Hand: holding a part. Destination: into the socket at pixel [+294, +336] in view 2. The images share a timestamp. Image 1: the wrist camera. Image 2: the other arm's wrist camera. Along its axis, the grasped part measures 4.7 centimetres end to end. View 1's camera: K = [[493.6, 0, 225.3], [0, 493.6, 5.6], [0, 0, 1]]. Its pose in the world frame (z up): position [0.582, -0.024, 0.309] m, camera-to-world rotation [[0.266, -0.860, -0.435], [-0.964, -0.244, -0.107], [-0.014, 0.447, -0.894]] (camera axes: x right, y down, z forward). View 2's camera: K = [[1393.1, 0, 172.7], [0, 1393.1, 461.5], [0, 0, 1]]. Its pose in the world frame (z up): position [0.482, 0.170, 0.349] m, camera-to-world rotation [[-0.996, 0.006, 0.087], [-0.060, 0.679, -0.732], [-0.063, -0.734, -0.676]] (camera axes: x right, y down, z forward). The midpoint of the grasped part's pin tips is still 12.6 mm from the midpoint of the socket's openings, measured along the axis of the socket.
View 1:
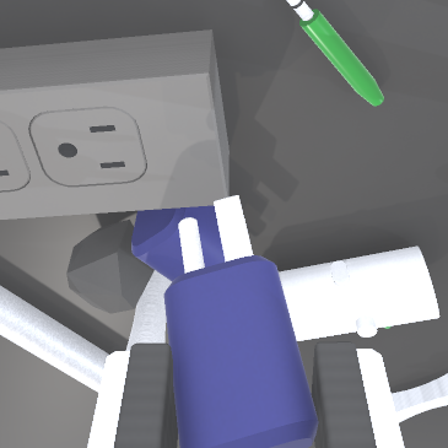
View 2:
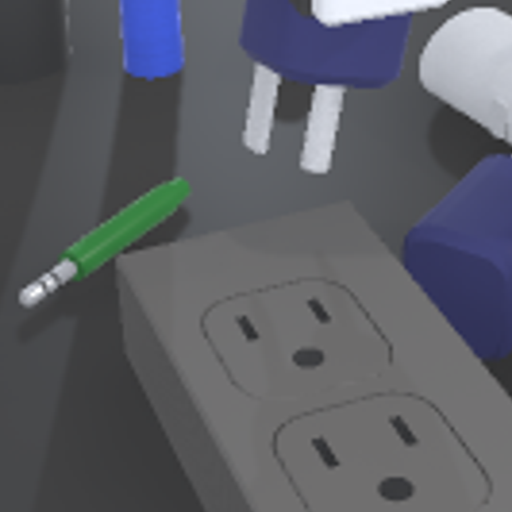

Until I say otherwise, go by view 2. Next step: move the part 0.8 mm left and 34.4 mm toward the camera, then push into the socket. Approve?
No. Swing the part's tail end 11 degrees left and 16 degrees toward the camera, pivoting on its tip. Roll it 3 degrees clockwise, as seen from its tail end. Then make that move, and push it straight in.
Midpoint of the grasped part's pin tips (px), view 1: (209, 215)
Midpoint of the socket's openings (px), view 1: (88, 148)
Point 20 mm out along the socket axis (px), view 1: (66, 209)
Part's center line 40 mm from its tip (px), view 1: (247, 412)
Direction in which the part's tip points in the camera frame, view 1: [-0.20, -0.65, 0.73]
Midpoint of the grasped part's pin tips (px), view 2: (298, 159)
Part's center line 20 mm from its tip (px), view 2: (320, 44)
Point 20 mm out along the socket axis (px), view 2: (294, 233)
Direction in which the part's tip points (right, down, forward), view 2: [-0.15, 0.88, 0.45]
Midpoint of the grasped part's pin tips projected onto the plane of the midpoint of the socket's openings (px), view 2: (298, 220)
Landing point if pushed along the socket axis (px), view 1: (211, 177)
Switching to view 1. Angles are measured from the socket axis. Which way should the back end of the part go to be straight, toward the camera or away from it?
Toward the camera, by 12°.
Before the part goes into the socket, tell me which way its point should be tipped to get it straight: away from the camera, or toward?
Away
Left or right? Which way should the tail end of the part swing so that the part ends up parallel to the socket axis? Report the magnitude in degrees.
Left, 16 degrees
